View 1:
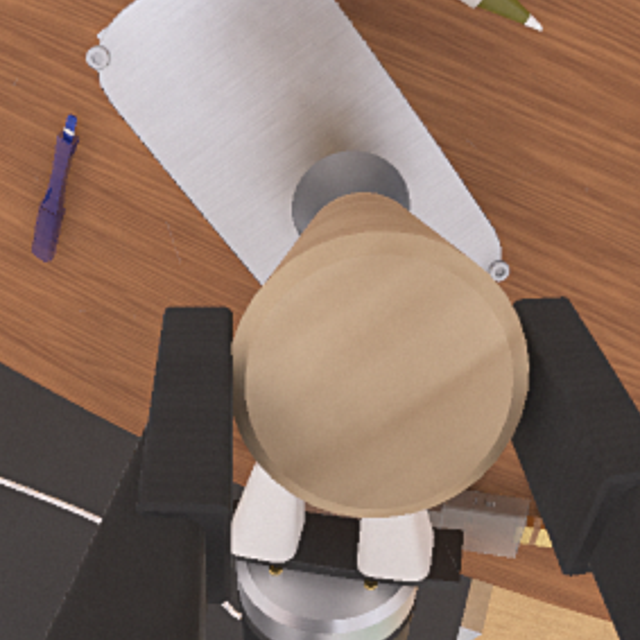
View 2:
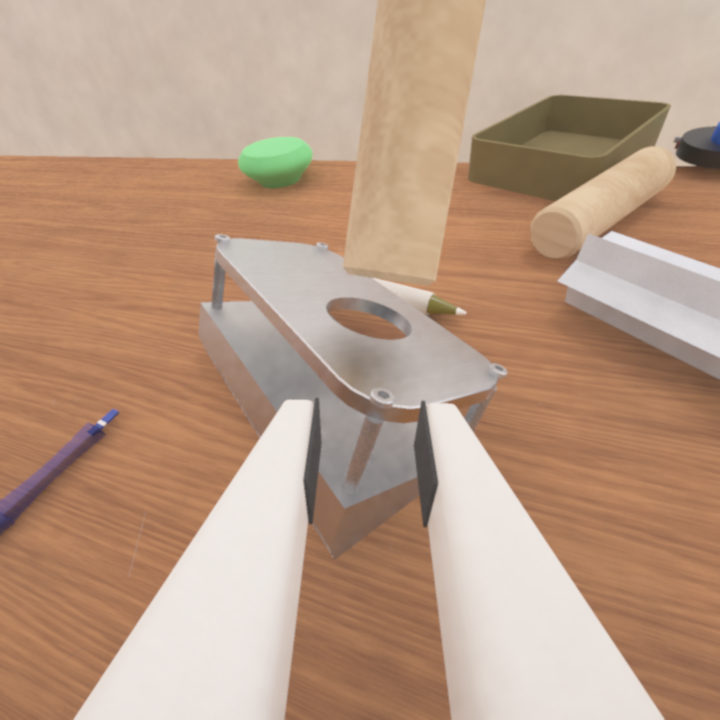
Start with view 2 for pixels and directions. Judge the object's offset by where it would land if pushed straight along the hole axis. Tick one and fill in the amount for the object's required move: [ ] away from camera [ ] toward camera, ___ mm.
Away from camera, 5.2 mm

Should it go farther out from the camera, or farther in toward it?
Farther out from the camera, 5.2 mm.

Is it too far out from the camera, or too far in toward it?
Too far in toward the camera, 5.2 mm.

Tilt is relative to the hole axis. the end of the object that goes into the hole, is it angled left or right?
right

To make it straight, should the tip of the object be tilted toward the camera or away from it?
The tip should be tilted 17.3° away from the camera.

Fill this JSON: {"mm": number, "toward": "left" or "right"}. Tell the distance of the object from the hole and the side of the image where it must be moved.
{"mm": 2.2, "toward": "left"}

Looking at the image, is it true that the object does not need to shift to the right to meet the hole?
Yes
